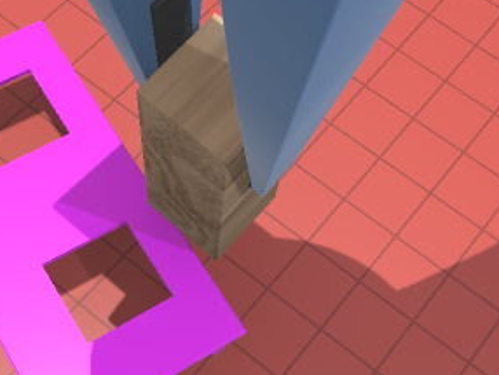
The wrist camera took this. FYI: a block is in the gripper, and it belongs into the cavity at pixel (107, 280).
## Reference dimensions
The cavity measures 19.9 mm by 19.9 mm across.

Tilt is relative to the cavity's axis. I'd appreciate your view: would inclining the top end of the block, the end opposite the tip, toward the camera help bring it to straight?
No
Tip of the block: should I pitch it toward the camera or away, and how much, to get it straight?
Toward, 7°
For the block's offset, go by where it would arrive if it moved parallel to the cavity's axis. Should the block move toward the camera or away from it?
toward
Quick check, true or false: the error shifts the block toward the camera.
False
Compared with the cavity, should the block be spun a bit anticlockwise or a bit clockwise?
clockwise
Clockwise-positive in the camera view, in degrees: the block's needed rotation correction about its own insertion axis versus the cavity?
17°
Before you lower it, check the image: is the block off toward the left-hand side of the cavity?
No
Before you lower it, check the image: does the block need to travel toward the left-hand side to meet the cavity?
Yes
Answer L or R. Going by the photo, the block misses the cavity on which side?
R
